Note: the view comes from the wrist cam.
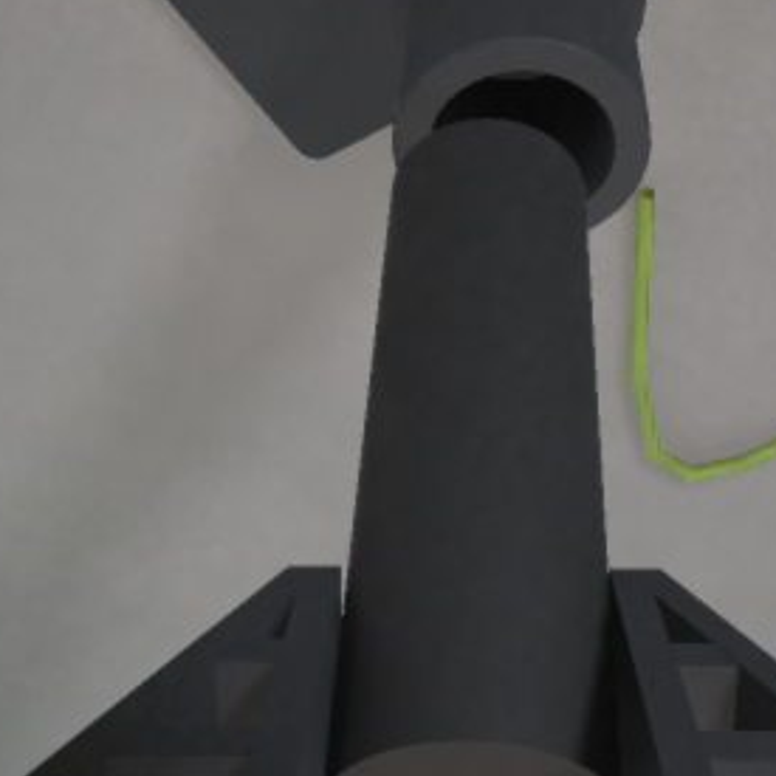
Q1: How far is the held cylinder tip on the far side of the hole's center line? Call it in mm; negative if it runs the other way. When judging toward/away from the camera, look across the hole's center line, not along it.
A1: -0.3
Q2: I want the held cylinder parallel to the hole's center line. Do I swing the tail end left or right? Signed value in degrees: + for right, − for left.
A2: 1
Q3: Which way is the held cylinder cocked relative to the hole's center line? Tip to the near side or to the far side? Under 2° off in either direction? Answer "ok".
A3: ok
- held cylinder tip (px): (488, 198)
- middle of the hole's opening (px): (521, 150)
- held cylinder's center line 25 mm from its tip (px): (483, 388)
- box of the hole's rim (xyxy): [427, 71, 615, 222]
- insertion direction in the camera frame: [0.01, -0.65, 0.76]
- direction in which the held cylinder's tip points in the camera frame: [0.02, -0.66, 0.75]
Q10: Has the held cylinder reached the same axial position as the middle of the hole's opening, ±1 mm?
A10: no
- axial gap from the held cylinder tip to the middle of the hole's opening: 8.1 mm
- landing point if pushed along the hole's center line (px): (488, 148)
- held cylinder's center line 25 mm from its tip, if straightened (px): (488, 386)
